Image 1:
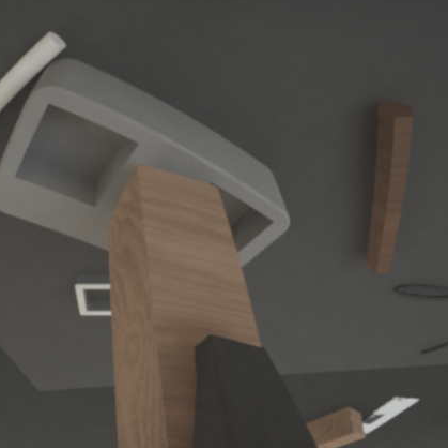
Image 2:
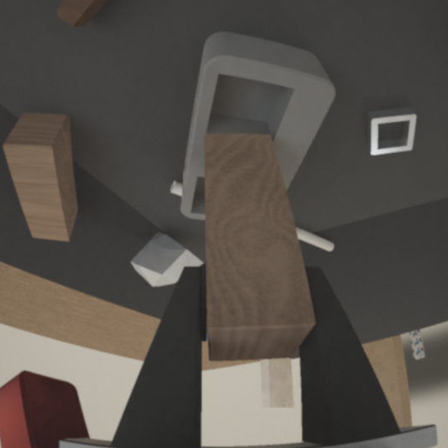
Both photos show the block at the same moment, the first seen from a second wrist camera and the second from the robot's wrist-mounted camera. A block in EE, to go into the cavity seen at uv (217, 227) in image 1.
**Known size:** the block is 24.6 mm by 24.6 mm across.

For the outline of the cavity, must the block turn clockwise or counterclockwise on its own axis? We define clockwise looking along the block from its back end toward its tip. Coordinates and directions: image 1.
clockwise
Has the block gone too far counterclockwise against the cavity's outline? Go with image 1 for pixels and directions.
Yes
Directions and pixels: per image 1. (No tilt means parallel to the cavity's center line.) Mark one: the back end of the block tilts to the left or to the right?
right
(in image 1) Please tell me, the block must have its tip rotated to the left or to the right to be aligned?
To the right.
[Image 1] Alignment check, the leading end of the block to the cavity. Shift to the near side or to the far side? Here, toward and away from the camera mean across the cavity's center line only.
far side
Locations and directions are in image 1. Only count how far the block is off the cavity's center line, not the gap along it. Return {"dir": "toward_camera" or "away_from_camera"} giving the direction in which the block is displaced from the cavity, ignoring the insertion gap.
{"dir": "toward_camera"}
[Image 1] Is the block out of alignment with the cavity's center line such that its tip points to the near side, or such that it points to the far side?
near side
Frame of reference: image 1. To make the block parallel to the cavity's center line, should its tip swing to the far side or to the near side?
far side
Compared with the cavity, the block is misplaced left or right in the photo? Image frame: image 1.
Left
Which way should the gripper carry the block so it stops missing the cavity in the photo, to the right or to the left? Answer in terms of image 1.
It should carry it to the right.
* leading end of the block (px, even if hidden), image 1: [160, 204]
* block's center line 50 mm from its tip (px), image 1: [182, 353]
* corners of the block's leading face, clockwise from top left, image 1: [137, 163], [214, 186], [179, 238], [110, 222]
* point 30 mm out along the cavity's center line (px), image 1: [229, 299]
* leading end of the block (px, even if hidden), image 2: [235, 158]
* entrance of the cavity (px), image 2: [248, 110]
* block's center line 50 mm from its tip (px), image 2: [248, 260]
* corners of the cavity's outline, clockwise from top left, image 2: [218, 73], [294, 88], [272, 143], [205, 133]
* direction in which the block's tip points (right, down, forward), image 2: [-0.03, -0.86, 0.52]
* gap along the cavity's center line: 0.26 cm
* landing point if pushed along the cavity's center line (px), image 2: [235, 154]
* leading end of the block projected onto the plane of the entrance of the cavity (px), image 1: [160, 199]
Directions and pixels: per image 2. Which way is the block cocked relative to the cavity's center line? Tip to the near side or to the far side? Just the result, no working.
far side
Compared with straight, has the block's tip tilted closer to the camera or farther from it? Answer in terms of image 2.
Farther from the camera.
